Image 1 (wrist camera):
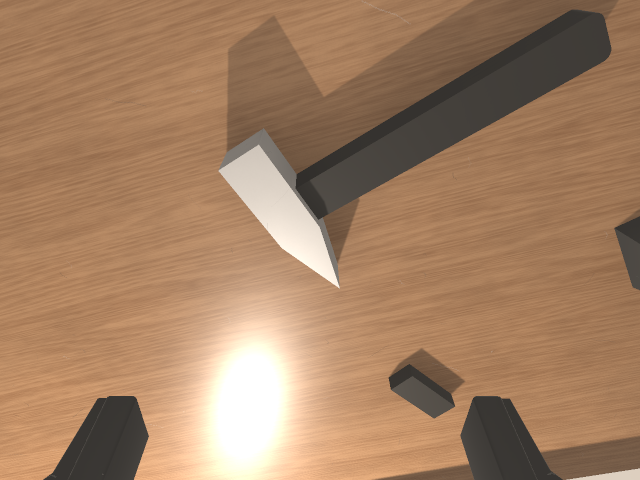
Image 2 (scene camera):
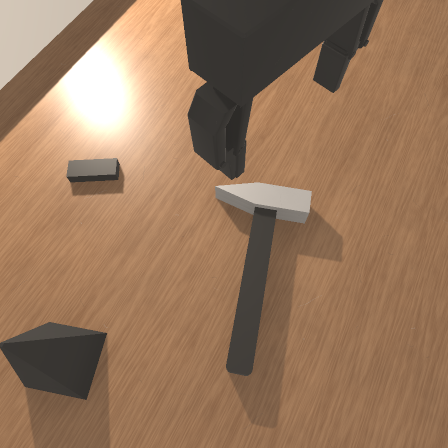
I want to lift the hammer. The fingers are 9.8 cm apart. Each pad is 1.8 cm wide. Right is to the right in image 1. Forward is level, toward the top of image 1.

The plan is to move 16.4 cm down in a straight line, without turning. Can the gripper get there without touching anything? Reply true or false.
false
